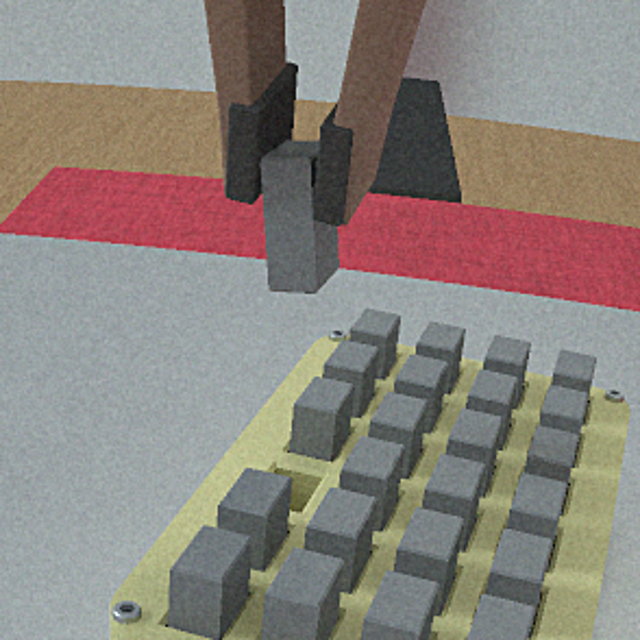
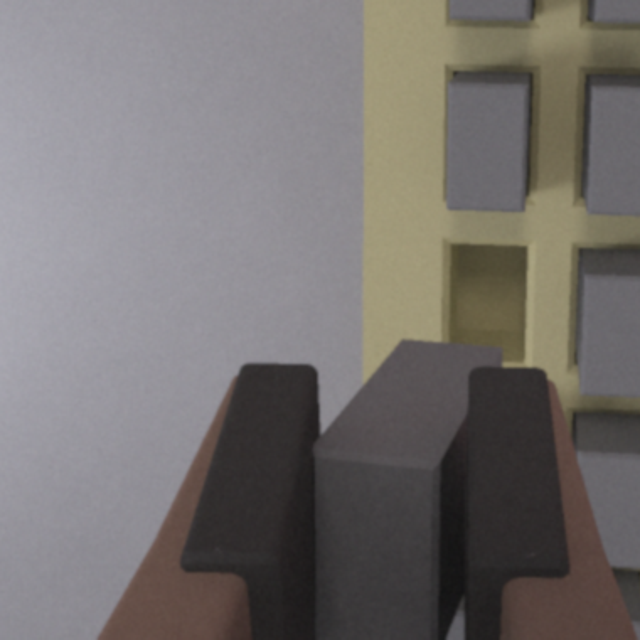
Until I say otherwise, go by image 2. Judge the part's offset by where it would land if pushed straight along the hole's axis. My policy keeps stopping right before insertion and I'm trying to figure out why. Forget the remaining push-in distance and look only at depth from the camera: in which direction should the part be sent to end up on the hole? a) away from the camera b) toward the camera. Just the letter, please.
a
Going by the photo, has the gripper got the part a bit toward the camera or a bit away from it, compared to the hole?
A bit toward the camera, 2.3 mm.
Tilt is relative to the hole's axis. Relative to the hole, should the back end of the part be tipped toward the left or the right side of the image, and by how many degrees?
Toward the right side, 8 degrees
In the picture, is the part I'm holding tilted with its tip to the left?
No
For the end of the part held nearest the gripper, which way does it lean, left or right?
left
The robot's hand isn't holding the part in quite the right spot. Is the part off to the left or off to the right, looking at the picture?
It's off to the left.
